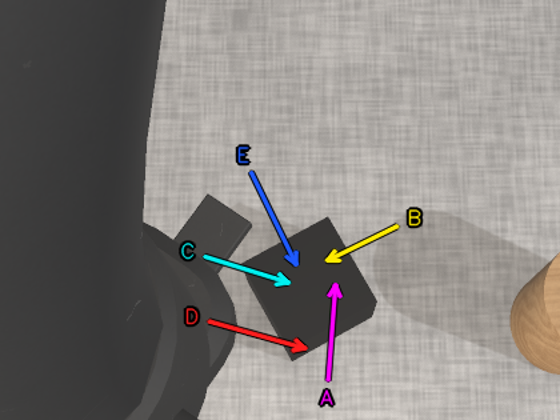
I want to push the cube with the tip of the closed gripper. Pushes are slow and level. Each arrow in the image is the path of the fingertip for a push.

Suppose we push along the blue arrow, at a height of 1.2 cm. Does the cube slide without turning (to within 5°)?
Yes
